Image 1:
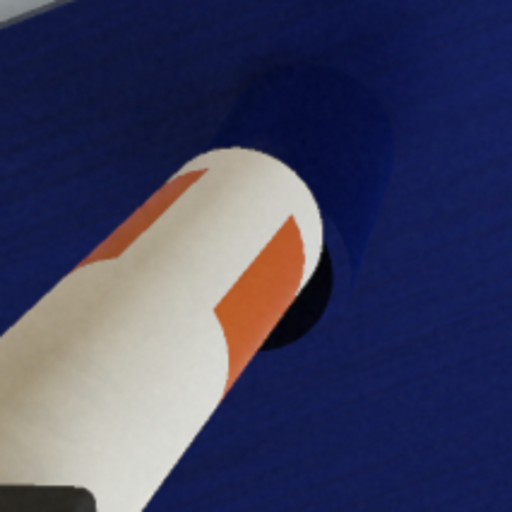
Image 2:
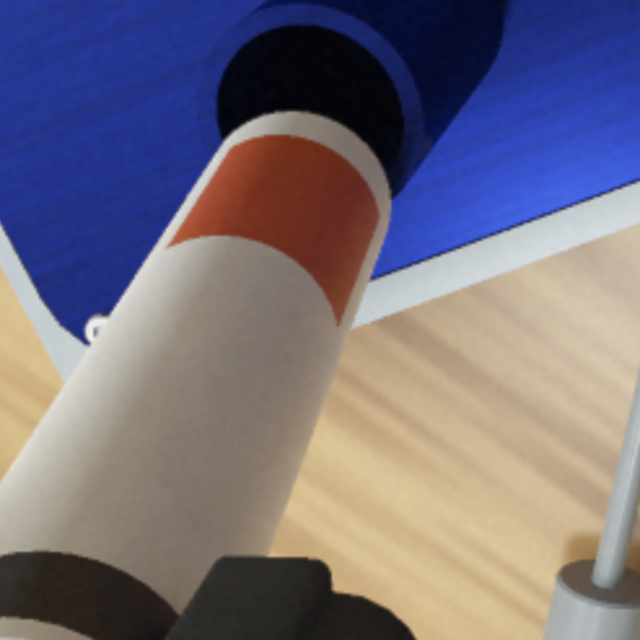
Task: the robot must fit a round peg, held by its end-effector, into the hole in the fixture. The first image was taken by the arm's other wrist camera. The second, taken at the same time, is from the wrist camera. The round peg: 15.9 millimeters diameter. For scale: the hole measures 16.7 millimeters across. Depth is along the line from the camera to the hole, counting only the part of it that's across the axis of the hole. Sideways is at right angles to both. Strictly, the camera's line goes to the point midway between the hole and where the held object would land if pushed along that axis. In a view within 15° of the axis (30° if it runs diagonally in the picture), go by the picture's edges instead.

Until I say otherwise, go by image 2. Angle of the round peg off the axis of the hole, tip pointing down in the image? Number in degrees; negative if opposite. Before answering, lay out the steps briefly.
Tip at x=299, y=200
50 mm back along its center line: x=192, y=414
If it were straight, that would be at x=124, y=401
The difference has a component of 13.7 px down in the image
At about 13.93 px/mm, that's 13.7 / 13.93 = 1.0 mm
Its tail end leans asin(1.0 / 50) = 1° that way, so its tip points up in the image
Answer: -1
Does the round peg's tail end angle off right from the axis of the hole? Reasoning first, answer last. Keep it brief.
Tip at x=299, y=200
50 mm back along its center line: x=192, y=414
If it were straight, that would be at x=124, y=401
The difference has a component of 65.1 px right
At about 14.69 px/mm, that's 65.1 / 14.69 = 4.4 mm
Its tail end leans asin(4.4 / 50) = 5° that way, so its tip points left
Answer: Yes
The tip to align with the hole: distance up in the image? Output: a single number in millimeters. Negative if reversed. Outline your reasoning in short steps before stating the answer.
Tip at x=299, y=200, hole at x=309, y=118
Gap along the axis ≈ 5.1 mm
Pushed straight in, it lands at x=312, y=185
Its miss has a component of 67.6 px down in the image
Scale that way ≈ 11.03 px/mm
Offset = 67.6 / 11.03 = 6.1 mm
Answer: +6.1
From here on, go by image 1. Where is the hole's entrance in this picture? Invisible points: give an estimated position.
x=249, y=273
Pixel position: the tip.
x=240, y=229
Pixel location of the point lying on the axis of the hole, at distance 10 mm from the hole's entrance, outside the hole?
x=232, y=307
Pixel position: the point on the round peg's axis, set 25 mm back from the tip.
x=167, y=312
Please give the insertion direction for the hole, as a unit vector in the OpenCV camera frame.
[0.02, -0.39, 0.92]
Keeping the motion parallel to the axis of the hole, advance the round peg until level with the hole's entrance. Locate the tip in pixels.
x=248, y=213
